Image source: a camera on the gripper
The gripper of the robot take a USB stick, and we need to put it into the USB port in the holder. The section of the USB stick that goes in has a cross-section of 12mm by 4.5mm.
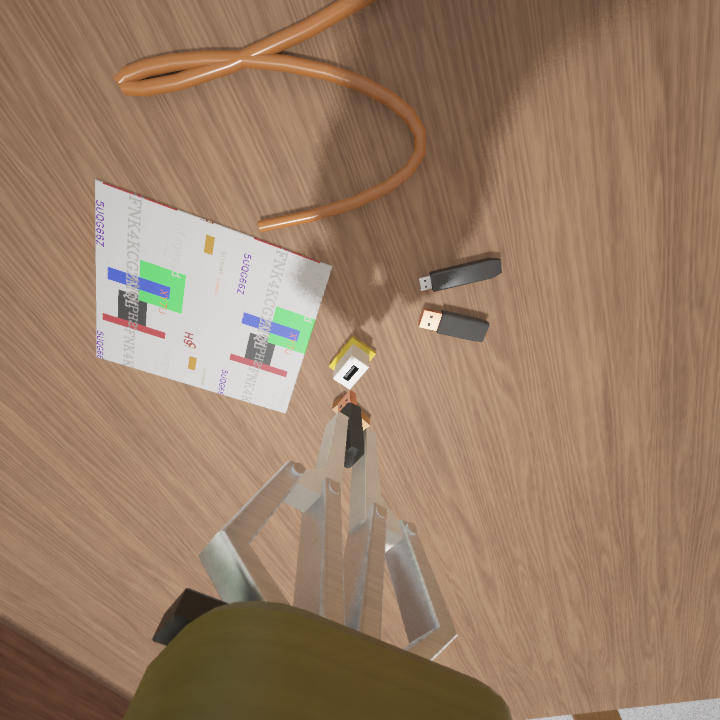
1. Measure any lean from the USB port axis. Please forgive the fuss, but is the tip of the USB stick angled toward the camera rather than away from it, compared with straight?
Yes
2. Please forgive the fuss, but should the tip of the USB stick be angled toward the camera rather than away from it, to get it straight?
No
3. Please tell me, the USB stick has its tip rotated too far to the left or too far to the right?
Too far to the left.
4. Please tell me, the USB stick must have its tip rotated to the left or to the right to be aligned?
To the right.
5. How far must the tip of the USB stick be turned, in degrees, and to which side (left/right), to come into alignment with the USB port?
6 degrees, right
